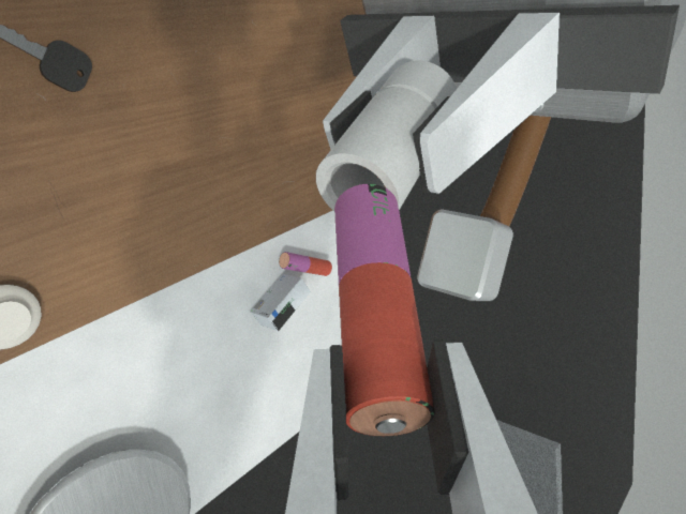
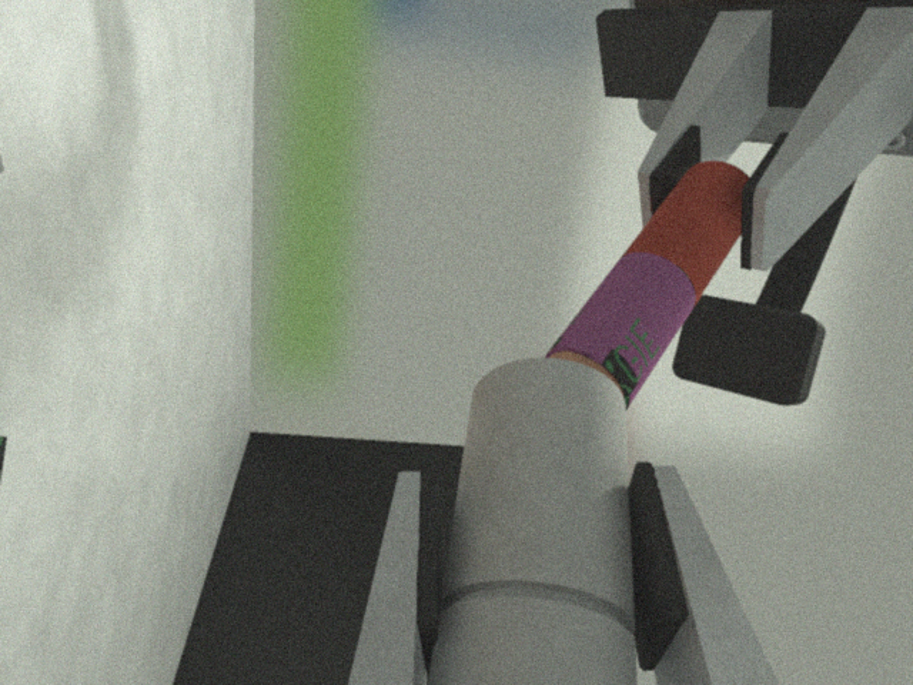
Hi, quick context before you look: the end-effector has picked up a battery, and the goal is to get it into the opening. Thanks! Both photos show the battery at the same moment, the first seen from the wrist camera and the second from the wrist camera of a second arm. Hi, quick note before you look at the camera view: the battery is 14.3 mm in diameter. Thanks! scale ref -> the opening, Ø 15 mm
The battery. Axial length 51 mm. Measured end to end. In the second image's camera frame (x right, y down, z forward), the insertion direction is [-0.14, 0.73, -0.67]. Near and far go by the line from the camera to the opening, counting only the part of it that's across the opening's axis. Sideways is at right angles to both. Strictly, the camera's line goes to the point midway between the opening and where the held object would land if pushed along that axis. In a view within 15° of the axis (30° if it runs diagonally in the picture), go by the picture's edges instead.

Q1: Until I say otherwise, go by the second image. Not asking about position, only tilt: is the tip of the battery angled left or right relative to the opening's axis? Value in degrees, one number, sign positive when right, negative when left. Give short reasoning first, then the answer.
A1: Tip at [584, 384]
50 mm back along its center line: [719, 193]
If it were straight, that would be at [586, 189]
The difference has a component of 129.0 px right
At about 5.42 px/mm, that's 129.0 / 5.42 = 23.8 mm
Its rear end leans asin(23.8 / 50) = 28° that way, so its tip points left
Final answer: -28
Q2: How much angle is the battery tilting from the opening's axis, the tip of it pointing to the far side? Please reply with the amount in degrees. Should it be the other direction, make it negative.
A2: 4
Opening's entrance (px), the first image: [356, 192]
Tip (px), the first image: [366, 207]
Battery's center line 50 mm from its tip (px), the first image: [390, 419]
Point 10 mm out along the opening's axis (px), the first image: [337, 219]
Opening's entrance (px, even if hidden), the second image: [547, 408]
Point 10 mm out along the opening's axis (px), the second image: [550, 356]
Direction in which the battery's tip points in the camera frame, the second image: [-0.58, 0.67, -0.46]
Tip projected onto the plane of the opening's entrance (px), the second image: [583, 413]
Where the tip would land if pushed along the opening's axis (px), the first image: [375, 192]
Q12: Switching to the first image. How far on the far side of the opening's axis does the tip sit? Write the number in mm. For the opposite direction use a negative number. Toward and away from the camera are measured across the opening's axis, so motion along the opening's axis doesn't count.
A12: -3.6
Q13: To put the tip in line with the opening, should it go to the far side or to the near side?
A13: Far side
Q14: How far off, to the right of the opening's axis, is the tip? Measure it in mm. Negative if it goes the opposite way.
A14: 3.8
